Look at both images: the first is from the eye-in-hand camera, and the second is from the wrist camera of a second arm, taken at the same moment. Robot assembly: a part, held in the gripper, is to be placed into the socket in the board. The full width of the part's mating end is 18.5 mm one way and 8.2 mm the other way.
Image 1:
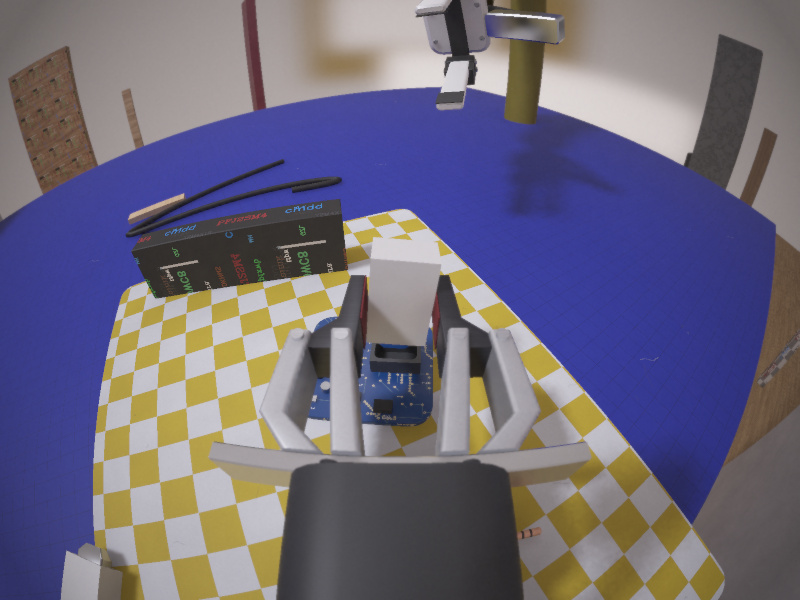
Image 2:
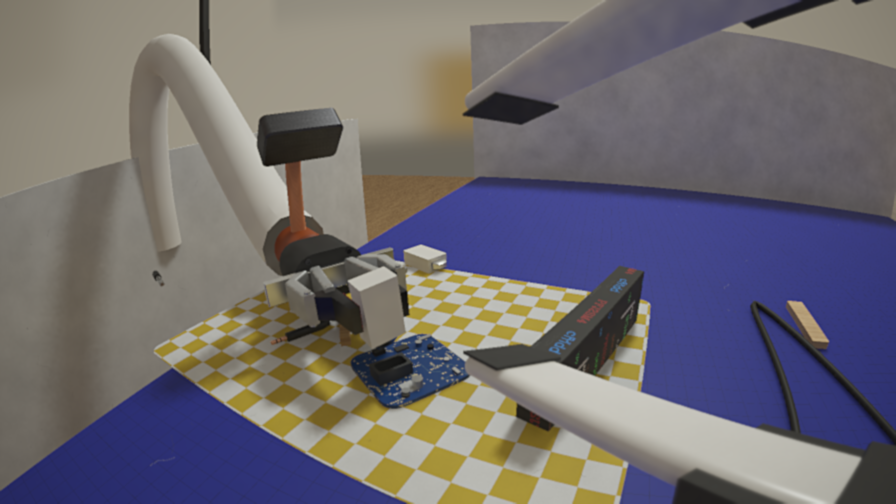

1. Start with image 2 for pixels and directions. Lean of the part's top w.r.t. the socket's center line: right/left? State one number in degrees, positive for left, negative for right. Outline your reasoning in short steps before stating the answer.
Bottom at (385, 344)
50 mm back along its center line: (372, 278)
If it were straight, that would be at (376, 274)
The difference has a component of 4.8 px left
At about 1.67 px/mm, that's 4.8 / 1.67 = 2.9 mm
Its top leans asin(2.9 / 50) = 3° that way, so its bottom points right
Answer: 3

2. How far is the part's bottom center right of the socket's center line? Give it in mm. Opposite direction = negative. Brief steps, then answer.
Bottom at (385, 344), socket at (390, 363)
Gap along the axis ≈ 11.5 mm
Pushed straight in, it lands at (387, 359)
Its miss has a component of 3.0 px left
Scale that way ≈ 1.51 px/mm
Offset = 3.0 / 1.51 = 2.0 mm
Answer: -2.0

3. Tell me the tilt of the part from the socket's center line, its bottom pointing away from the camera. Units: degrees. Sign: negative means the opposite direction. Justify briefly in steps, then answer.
If it were straight, the part would be seen about 58° from end-on
It's seen about 52° from end-on
Its top leans 58 - 52 = 6° toward the camera, so its bottom points away from the camera
Answer: 6

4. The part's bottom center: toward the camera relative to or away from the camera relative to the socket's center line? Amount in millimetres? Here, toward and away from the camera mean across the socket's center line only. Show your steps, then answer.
Image 2: bottom at (385, 344), socket at (390, 363)
Image 1: bottom at (394, 344), socket at (395, 350)
Let g be the gap along the axis, d the offset away from image 2's camera, and s the offset to the right in image 2
s ≈ -2.0 mm
In image 2 it looks 12.5 mm out along the axis: 0.82 g + 0.57 d = 12.5
In image 1 it looks 2.8 mm out along the axis: 0.63 g - 0.69 d + 0.36 s = 2.8
Solving: g = 11.5 mm, d = 5.4 mm
Answer: 5.4 mm away

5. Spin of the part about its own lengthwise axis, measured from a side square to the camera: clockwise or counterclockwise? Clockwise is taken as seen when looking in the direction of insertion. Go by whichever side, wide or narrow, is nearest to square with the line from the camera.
Counterclockwise

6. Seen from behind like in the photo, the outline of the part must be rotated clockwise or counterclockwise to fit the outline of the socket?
clockwise

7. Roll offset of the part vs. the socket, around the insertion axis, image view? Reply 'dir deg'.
ccw 3

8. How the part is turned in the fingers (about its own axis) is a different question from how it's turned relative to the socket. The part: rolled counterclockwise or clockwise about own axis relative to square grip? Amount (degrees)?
0 deg

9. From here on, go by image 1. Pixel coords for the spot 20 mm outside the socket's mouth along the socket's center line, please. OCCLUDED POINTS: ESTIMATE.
(395, 322)

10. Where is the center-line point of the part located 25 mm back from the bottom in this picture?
(399, 302)

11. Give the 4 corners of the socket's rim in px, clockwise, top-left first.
(376, 341), (417, 343), (416, 359), (373, 357)

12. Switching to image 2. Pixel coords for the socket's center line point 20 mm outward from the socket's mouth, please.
(387, 337)

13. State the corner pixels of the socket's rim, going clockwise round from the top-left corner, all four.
(372, 364), (400, 354), (408, 361), (379, 372)

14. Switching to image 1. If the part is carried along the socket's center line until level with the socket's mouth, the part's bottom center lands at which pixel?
(394, 359)

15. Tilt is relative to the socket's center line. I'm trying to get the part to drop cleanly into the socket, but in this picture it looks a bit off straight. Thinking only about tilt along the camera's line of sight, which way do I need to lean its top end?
Toward the camera

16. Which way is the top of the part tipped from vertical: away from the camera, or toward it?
away
